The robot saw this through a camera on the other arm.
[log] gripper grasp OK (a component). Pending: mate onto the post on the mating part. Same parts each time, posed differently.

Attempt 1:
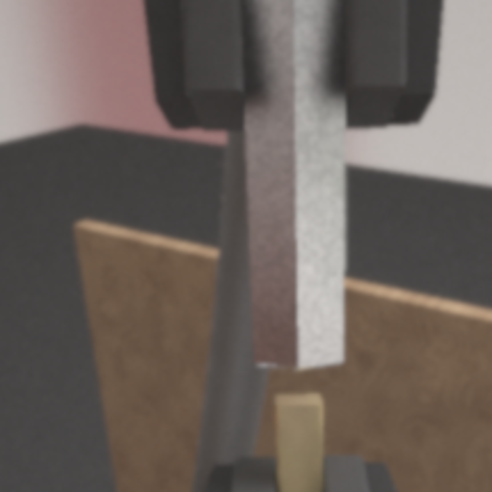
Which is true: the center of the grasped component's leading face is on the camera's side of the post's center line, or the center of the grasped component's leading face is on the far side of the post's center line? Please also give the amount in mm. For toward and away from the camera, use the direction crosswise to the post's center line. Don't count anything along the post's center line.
3.1 mm to the far side

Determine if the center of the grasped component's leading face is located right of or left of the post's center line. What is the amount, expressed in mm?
0.0 mm

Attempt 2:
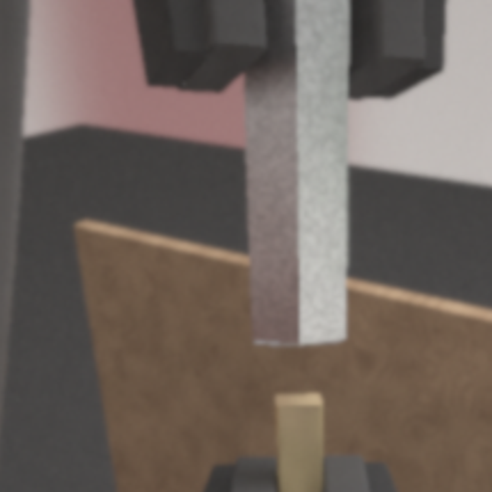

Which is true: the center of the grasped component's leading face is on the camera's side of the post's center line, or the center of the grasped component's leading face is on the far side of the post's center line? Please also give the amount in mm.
0.0 mm

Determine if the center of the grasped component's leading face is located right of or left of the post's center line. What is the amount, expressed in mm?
0.1 mm right

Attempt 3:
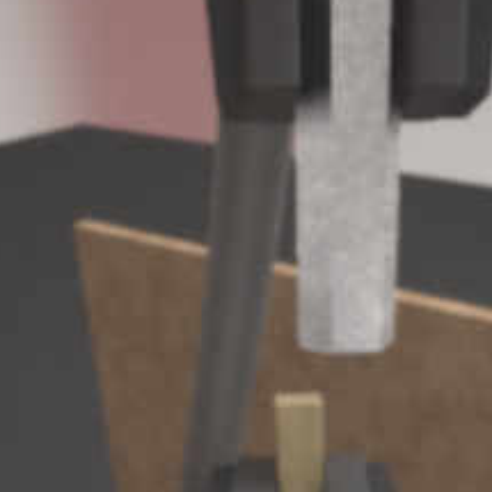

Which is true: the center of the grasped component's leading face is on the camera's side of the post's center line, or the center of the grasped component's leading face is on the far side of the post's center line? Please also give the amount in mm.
7.6 mm to the far side

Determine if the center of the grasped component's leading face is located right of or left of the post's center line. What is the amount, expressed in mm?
6.8 mm right

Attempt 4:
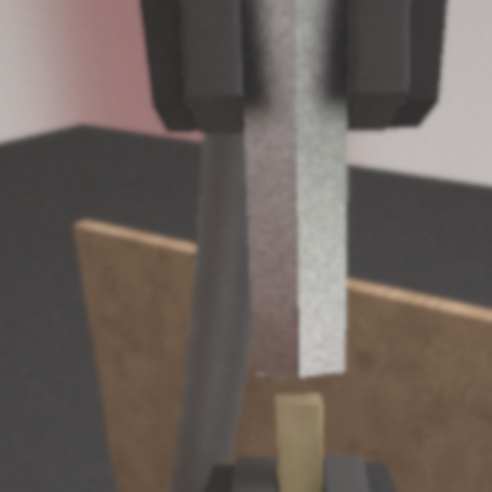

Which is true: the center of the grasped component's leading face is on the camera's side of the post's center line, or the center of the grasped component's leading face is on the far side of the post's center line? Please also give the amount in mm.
0.0 mm

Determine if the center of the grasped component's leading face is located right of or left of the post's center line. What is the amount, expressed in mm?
0.0 mm
